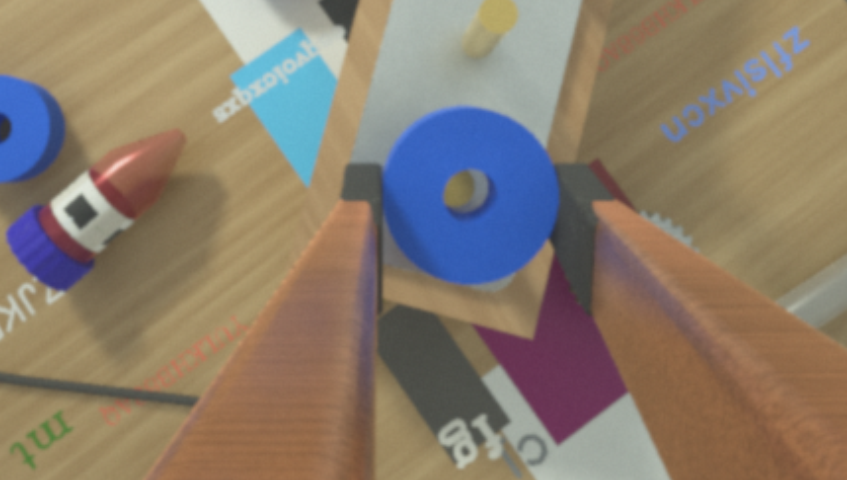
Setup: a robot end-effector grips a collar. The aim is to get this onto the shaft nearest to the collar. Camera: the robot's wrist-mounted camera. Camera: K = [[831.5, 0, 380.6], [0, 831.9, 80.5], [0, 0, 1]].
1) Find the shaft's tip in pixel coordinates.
(454, 186)
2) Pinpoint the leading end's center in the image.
(462, 187)
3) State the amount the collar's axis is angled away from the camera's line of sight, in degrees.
10°
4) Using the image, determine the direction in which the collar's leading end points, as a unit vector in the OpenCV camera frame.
[-0.01, 0.00, 1.00]
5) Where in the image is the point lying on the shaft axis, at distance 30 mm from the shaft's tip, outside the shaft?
(471, 187)
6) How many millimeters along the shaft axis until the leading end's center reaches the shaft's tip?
Can't tell exactly from nearly end-on: probably 9 to 26 mm. A side view would settle it.
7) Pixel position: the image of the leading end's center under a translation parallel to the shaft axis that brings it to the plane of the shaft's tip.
(457, 186)
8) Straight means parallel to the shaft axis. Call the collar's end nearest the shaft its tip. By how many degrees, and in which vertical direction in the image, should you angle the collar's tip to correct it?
7° down
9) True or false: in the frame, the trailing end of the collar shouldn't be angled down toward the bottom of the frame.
True
